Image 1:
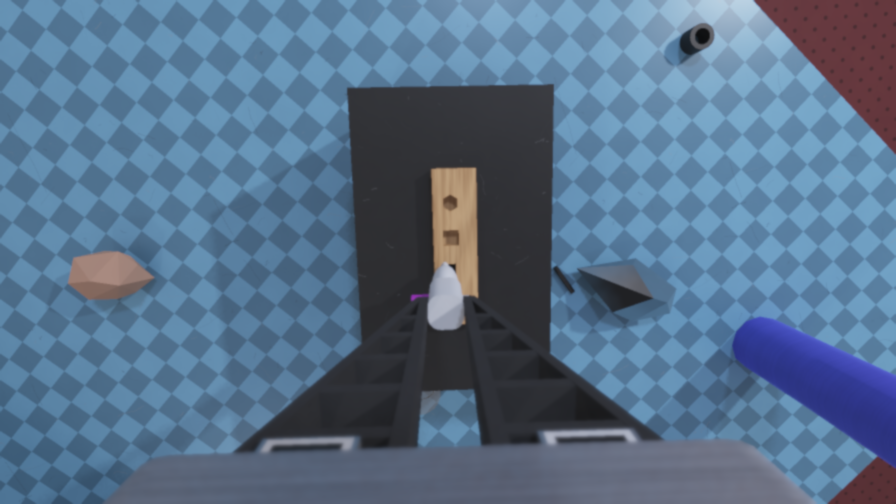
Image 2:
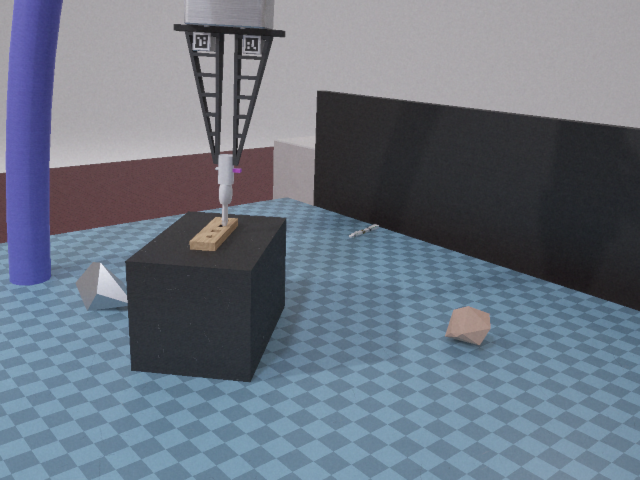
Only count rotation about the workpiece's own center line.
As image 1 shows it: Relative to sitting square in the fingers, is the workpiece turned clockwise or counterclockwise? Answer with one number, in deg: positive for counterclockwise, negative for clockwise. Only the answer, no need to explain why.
0
